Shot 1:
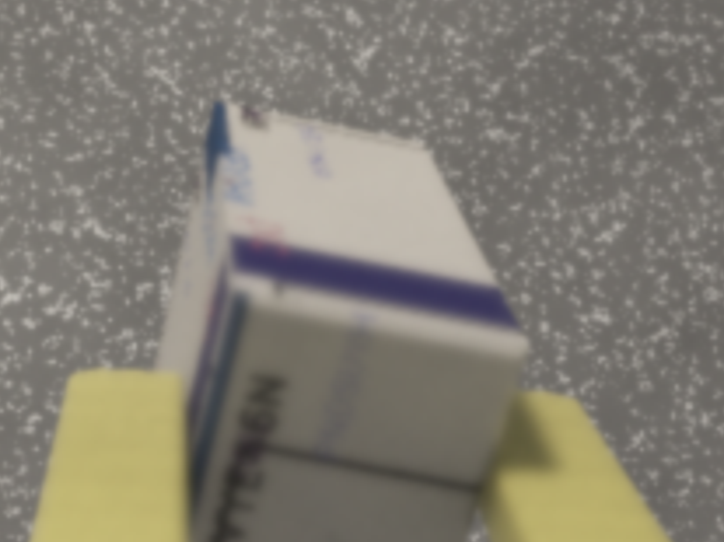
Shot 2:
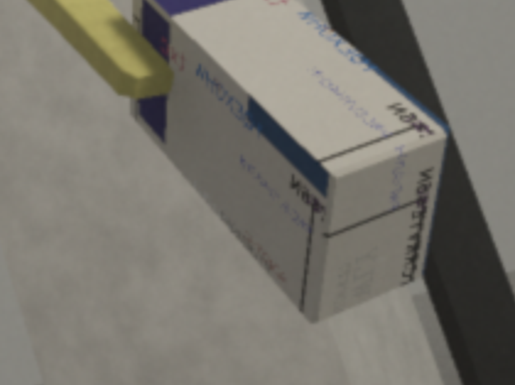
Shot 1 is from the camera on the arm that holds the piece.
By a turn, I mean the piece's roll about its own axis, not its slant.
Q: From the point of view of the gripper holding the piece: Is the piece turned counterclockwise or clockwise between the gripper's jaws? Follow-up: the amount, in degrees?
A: 8.8° clockwise
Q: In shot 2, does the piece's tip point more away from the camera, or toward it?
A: Toward
